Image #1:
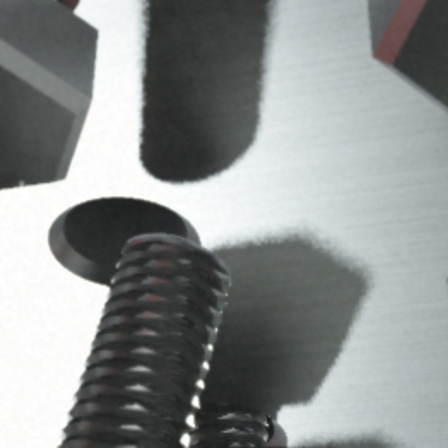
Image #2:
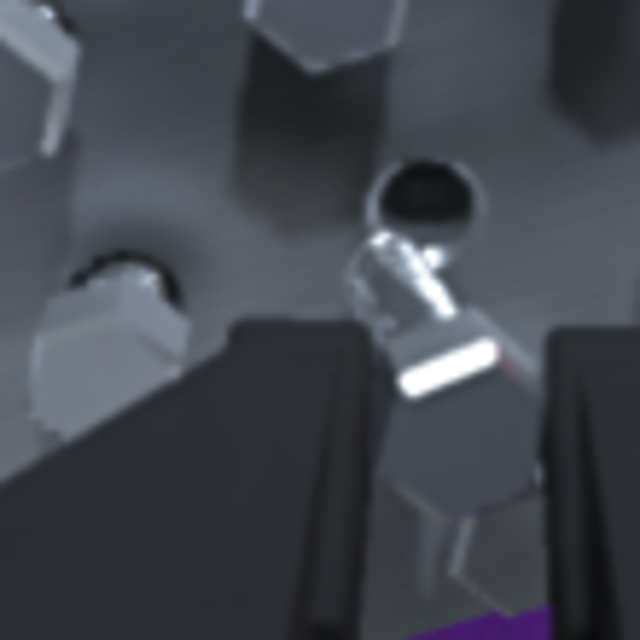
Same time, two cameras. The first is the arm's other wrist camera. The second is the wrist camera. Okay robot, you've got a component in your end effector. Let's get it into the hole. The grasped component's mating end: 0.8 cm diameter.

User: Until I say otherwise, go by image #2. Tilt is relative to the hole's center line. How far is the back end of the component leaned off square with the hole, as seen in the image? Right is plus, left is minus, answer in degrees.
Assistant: 13°

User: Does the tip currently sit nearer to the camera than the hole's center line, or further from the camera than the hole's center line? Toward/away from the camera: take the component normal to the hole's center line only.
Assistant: further

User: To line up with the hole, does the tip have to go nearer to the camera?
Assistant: yes

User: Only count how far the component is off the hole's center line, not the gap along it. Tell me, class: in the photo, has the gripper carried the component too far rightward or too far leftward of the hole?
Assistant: It has carried it too far leftward.

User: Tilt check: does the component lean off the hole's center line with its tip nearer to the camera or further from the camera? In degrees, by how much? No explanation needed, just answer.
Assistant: further, 5°

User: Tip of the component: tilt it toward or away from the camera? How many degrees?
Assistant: Toward, 5°

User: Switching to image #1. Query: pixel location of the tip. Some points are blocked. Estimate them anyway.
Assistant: [176, 264]

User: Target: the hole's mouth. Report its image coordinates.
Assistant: [124, 244]

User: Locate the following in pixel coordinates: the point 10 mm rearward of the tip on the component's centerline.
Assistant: [137, 395]

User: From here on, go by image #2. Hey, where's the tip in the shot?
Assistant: [386, 274]

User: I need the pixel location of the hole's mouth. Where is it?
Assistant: [427, 211]

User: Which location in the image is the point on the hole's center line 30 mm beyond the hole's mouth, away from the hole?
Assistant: [443, 430]

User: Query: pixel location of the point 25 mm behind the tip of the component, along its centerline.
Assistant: [467, 432]

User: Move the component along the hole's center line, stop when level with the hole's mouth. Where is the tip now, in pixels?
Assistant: [386, 249]

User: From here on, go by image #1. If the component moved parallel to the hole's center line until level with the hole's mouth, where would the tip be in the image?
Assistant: [178, 215]

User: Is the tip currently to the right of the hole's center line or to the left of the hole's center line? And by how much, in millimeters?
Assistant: right, 4 mm

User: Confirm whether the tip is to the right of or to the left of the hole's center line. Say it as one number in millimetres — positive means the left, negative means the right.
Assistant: -4
